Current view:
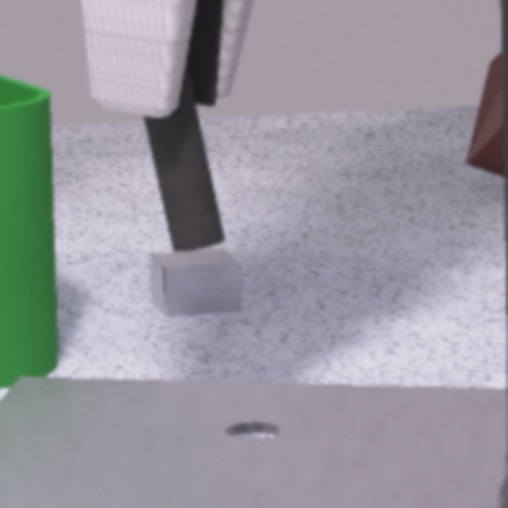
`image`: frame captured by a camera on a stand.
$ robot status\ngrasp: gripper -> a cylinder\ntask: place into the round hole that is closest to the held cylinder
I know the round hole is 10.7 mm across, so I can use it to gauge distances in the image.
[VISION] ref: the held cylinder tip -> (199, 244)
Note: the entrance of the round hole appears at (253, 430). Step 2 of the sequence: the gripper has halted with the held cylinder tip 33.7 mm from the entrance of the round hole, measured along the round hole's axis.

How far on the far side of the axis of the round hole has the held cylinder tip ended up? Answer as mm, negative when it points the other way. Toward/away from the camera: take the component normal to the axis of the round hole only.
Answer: 12
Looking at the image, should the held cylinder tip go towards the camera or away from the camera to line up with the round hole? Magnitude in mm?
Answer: 12 mm towards
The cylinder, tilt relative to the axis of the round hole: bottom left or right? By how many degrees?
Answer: 11° right
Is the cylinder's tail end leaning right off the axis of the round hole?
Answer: No
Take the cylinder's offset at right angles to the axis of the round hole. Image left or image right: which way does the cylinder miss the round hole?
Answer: Image left
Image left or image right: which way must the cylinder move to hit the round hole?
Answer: Image right
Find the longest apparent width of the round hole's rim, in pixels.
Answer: 56
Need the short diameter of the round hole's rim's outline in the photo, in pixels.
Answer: 16
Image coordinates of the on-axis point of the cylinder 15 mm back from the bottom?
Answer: (182, 169)
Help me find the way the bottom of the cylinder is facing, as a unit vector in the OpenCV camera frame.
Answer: [0.21, 0.97, 0.12]
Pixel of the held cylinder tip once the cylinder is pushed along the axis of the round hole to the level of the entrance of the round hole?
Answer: (202, 413)
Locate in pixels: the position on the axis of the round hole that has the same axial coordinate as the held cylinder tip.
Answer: (250, 256)
